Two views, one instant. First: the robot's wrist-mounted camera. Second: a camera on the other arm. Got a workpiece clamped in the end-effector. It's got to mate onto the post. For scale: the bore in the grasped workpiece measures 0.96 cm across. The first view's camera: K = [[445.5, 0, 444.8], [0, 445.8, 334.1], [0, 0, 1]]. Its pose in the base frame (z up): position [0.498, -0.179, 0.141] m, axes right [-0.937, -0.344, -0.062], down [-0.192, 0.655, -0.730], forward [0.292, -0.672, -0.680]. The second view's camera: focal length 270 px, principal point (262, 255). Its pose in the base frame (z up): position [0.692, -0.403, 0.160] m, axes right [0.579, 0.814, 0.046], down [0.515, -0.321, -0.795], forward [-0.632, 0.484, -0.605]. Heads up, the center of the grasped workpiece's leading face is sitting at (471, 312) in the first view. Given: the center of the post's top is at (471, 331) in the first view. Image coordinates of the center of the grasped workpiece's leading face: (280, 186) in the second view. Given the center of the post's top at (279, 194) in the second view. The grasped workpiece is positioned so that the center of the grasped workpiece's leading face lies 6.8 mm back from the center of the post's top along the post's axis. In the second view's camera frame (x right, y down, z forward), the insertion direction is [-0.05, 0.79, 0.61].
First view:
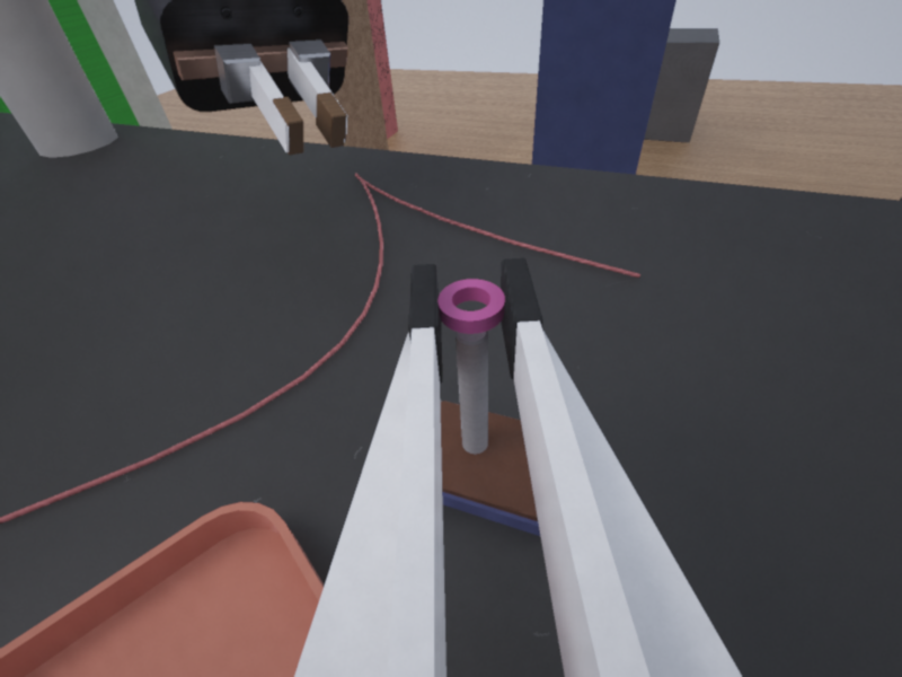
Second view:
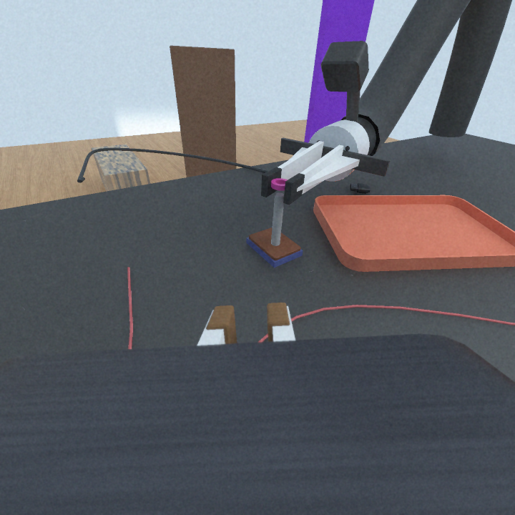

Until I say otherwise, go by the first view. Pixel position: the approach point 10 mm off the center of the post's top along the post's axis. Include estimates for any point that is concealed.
(470, 302)
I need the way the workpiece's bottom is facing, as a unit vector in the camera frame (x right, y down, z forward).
[0.06, 0.73, 0.68]
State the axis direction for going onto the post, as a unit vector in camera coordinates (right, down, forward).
[0.06, 0.73, 0.68]
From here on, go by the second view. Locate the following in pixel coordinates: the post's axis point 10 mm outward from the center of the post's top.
(280, 183)
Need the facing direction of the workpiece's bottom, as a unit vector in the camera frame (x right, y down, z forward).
[-0.05, 0.79, 0.61]
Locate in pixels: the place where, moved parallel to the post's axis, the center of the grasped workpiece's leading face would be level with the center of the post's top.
(279, 194)
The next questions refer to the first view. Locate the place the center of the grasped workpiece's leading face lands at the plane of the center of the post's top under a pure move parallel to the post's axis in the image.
(472, 332)
